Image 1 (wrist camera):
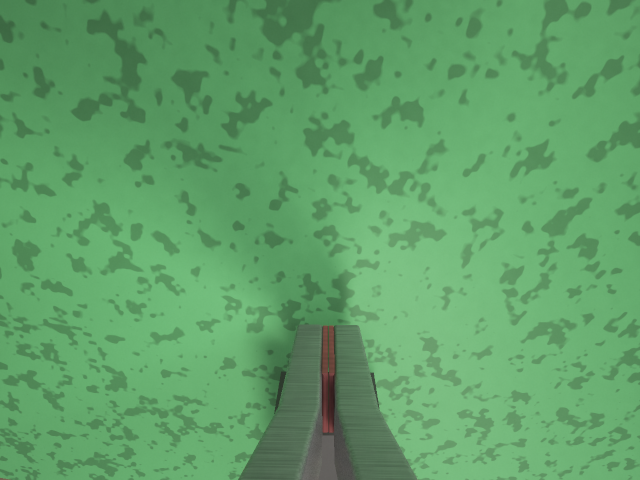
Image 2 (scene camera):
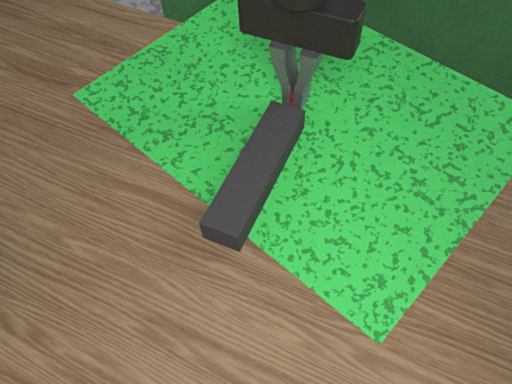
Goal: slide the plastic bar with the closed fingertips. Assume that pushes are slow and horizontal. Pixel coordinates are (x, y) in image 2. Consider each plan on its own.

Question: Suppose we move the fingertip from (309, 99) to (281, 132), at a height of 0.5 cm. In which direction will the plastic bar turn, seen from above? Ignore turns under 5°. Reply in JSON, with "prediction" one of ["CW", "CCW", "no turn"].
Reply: {"prediction": "no turn"}

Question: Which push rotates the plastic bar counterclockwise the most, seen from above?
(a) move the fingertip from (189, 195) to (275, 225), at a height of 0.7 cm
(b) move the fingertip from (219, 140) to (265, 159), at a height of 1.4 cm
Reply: (a)

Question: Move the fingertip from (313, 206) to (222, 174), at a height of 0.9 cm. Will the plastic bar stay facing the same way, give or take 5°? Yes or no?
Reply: No

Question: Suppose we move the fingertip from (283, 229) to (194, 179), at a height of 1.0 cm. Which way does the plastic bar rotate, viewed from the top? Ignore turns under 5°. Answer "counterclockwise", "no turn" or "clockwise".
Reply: clockwise

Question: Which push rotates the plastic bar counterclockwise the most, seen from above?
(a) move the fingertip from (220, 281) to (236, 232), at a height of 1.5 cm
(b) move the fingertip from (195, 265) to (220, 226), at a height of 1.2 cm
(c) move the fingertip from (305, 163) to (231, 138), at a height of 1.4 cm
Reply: (c)

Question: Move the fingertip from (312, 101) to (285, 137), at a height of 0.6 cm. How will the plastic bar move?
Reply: It slides along with almost no turn.
